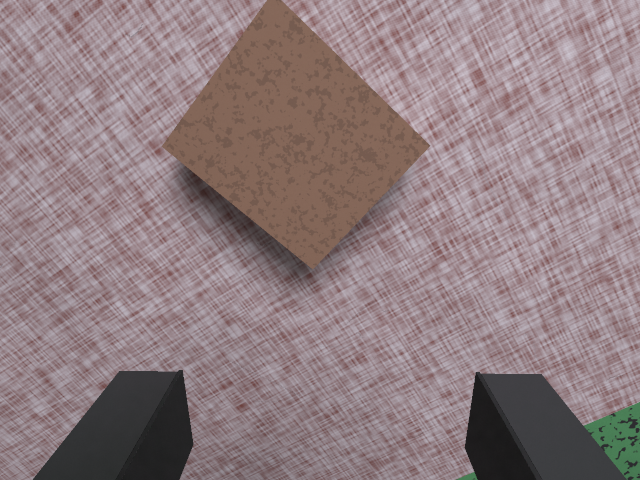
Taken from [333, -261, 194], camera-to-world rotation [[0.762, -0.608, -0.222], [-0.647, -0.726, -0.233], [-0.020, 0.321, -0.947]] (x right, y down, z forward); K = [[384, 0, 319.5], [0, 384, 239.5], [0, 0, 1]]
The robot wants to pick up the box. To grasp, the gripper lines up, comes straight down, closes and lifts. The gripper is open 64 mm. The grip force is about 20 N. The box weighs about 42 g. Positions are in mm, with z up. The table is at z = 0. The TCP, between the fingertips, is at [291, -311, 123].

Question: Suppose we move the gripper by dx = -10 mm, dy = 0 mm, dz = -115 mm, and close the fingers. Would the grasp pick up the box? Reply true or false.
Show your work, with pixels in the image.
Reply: Open fingertips: [252, 254] and [375, 254]
Their height above the table: 8 mm
Way in: clear.
The fingers overlap it by 18 mm from their tips.
They only catch its edge, so the first finger pushes it aside.
Answer: false
